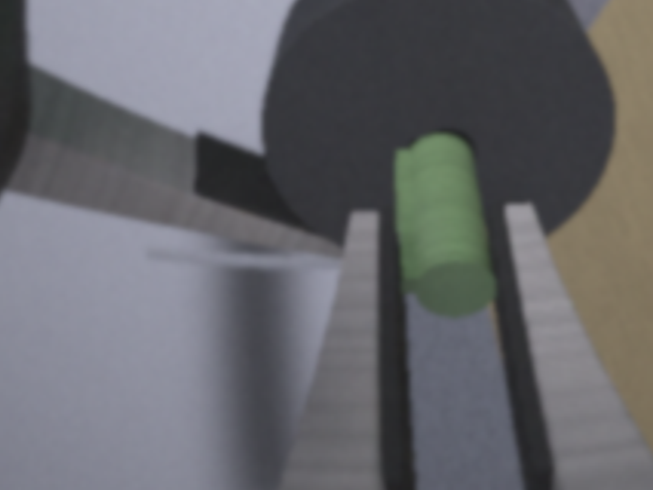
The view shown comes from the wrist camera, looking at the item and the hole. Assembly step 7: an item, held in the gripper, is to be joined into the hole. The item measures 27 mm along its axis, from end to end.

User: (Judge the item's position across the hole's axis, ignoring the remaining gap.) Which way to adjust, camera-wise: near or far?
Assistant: Far.

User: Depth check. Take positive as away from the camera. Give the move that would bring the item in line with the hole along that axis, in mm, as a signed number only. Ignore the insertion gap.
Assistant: +6.0

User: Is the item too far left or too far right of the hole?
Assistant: left

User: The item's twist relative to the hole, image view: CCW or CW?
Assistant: CCW

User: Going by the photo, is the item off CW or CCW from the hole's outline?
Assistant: It's off 5° CCW.

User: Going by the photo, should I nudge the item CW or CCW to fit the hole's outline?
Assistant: Nudge it 5° CW.
